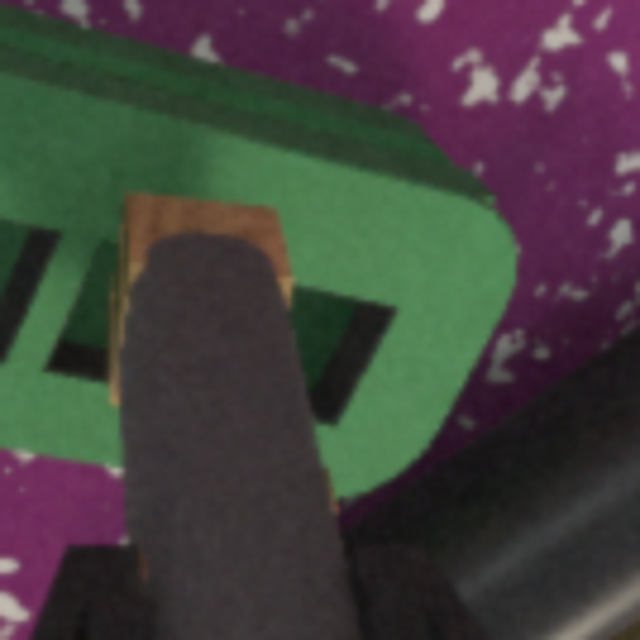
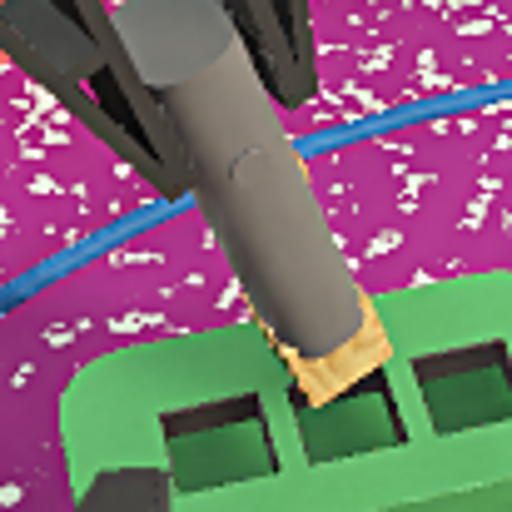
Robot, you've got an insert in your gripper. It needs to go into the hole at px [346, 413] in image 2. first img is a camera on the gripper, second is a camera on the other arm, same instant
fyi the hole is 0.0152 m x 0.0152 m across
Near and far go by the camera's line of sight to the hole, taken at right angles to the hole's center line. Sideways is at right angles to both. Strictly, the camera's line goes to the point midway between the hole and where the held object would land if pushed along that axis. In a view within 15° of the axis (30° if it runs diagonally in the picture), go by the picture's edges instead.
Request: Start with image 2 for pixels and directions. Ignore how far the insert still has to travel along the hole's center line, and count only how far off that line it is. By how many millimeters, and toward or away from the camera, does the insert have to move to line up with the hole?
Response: 9.2 mm toward the camera.

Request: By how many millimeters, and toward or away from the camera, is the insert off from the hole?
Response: 9.2 mm away from the camera.

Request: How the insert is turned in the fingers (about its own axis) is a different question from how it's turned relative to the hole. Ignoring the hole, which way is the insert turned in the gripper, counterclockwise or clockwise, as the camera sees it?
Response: It's turned clockwise in the gripper.

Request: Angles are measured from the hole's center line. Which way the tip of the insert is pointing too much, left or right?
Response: It points too much to the right.

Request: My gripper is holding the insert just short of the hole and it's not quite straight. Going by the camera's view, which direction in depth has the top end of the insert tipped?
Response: Toward the camera

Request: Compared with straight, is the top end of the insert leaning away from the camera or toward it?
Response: Toward

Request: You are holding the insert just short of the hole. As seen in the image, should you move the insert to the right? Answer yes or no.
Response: Yes

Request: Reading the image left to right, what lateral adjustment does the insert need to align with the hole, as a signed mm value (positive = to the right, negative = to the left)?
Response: +2.0 mm

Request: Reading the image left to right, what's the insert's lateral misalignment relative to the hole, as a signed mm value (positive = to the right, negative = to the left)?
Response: -2.0 mm

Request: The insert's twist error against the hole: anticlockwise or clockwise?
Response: The twist error is anticlockwise.
